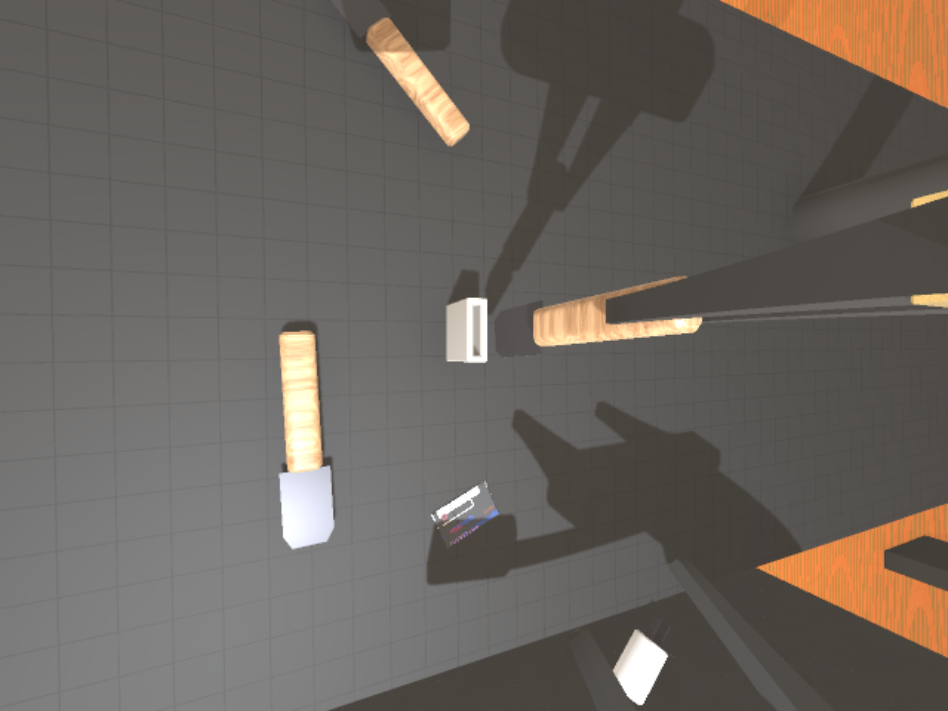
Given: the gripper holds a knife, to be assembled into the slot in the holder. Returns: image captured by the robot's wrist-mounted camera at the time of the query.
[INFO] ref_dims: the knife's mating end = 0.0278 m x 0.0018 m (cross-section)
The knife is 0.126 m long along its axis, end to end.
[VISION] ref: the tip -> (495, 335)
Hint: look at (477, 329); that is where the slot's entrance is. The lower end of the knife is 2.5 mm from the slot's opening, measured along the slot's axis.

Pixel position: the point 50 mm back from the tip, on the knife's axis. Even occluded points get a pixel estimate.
(547, 326)

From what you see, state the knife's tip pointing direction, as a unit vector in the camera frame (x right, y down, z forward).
[-0.48, 0.04, 0.88]

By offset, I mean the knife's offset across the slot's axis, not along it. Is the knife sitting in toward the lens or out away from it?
out

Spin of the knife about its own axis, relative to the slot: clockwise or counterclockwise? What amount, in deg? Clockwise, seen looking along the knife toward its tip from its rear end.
0°

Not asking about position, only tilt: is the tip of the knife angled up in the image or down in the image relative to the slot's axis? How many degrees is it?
down, 1°

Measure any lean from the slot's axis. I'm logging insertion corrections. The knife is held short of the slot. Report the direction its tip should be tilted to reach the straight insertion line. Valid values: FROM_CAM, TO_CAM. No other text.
FROM_CAM

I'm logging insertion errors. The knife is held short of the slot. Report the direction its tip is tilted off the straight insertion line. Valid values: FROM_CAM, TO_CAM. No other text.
TO_CAM

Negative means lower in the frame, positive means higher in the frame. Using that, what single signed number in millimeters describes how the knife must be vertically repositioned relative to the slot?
+4.5 mm

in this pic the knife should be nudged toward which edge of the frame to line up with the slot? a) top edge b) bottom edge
a
